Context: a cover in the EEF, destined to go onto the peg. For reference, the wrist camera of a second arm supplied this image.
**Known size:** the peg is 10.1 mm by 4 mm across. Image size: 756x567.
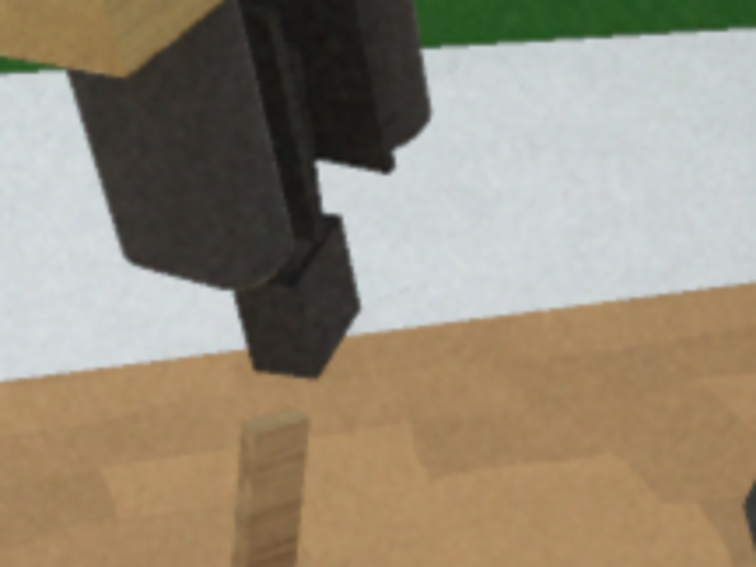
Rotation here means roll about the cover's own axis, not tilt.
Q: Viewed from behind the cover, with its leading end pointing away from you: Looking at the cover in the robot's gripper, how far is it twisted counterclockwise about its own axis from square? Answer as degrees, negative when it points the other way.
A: 11
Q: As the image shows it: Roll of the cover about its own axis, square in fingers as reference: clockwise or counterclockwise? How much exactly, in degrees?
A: Counterclockwise, 11 degrees
